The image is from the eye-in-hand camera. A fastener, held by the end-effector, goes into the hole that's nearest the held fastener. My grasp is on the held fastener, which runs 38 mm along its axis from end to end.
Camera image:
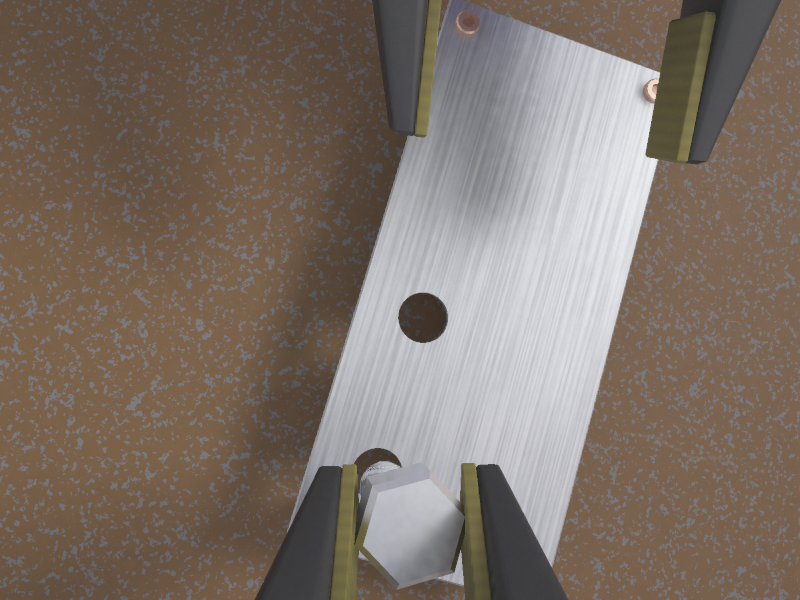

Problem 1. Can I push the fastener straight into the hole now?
Yes. It's lined up and straight, so slide it straight in.

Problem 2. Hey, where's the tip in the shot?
(383, 485)

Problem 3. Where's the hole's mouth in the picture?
(377, 474)

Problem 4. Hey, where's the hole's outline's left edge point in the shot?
(351, 475)

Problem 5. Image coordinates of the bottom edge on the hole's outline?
(377, 500)

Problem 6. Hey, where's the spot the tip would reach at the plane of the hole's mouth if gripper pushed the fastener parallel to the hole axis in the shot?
(377, 475)
